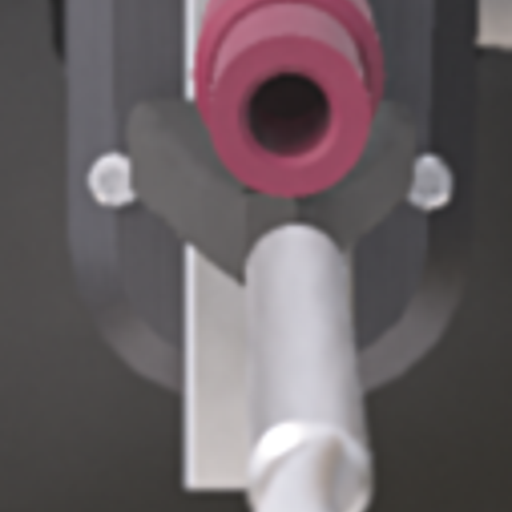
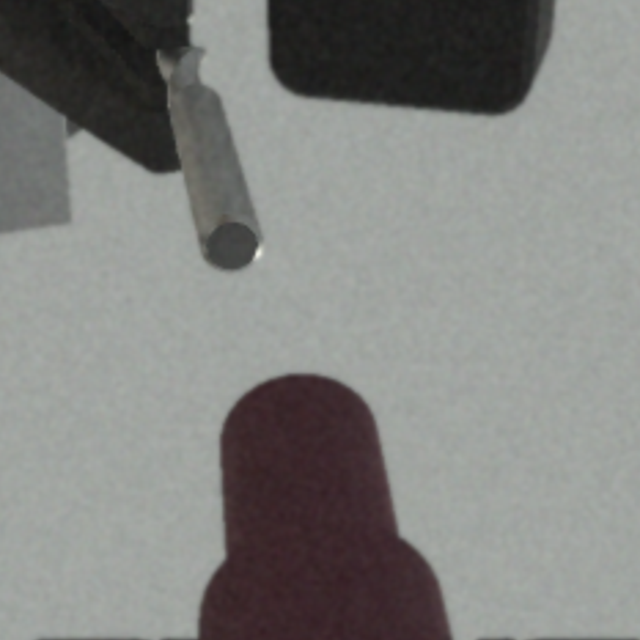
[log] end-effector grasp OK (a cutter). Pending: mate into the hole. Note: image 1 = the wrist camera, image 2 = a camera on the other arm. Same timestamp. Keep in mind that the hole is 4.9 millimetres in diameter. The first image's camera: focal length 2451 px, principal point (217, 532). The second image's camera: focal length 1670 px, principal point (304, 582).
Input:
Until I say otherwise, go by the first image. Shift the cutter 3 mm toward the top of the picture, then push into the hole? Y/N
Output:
No. Tilt the cutter's back end 5 degrees toward the top of the picture, pivoting on its leading end. Then make that move, and push it straight in.
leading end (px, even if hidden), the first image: (295, 270)
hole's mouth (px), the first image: (289, 116)
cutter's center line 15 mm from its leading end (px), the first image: (302, 376)
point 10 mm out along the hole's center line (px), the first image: (290, 145)
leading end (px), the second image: (232, 246)
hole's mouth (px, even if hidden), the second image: (299, 443)
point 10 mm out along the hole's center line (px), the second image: (289, 362)
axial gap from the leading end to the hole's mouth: 27 mm
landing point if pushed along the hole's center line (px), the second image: (247, 443)
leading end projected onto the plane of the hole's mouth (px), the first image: (291, 168)
